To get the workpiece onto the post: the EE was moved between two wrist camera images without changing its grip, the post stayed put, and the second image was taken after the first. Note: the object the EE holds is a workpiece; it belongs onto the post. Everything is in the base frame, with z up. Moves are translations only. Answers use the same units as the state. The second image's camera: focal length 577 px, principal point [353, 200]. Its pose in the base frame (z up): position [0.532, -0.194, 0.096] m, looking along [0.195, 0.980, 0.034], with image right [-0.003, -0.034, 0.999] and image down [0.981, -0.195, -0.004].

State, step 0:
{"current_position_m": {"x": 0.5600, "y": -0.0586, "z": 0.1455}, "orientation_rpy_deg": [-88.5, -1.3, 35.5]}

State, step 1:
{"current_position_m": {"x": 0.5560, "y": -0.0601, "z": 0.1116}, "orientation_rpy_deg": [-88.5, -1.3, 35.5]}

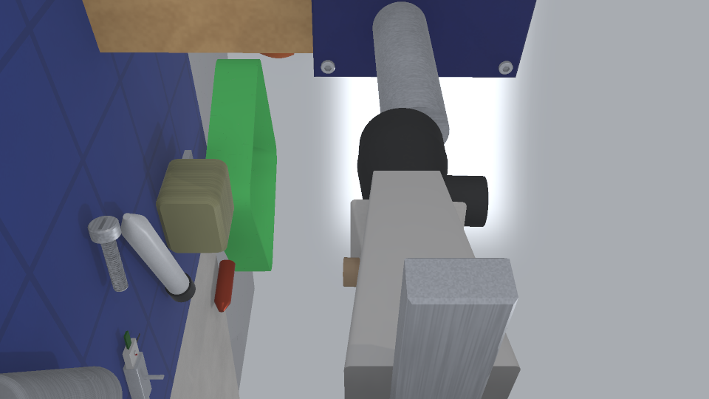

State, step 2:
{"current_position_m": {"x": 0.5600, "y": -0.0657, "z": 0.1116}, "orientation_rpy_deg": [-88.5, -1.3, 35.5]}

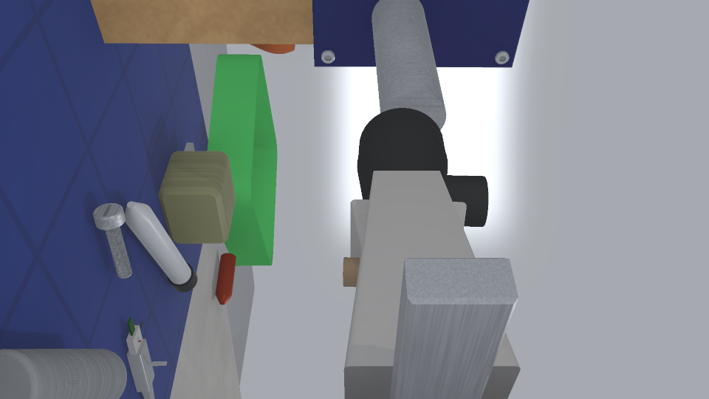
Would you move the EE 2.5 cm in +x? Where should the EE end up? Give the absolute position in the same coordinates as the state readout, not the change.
{"x": 0.5850, "y": -0.0657, "z": 0.1116}

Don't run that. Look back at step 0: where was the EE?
{"x": 0.5600, "y": -0.0586, "z": 0.1455}

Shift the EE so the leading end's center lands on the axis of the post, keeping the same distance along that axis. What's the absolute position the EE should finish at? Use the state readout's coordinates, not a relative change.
{"x": 0.5599, "y": -0.0658, "z": 0.1164}
